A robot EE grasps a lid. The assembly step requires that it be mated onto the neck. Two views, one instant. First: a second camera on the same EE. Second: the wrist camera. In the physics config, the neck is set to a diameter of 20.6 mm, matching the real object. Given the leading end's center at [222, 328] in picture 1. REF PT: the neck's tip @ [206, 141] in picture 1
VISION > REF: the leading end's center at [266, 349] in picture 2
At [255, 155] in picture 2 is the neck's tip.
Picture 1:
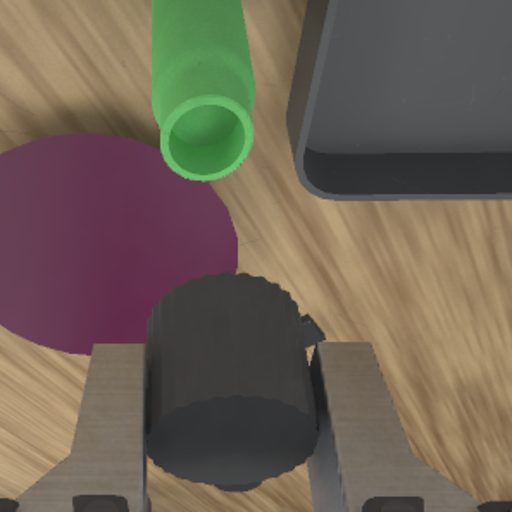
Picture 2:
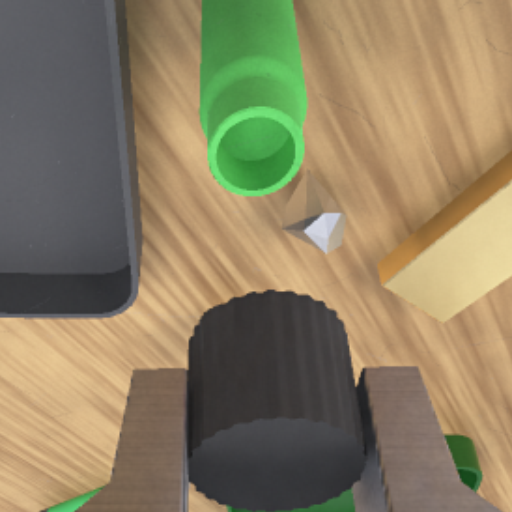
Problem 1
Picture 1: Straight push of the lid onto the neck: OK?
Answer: Yes. It's lined up and straight, so slide it straight on.
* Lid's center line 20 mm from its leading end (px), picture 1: [229, 425]
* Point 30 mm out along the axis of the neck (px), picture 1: [213, 231]
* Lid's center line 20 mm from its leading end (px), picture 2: [273, 449]
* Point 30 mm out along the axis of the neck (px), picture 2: [261, 248]
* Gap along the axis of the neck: 55.1 mm
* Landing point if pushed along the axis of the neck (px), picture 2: [254, 155]
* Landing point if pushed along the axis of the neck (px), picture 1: [207, 141]
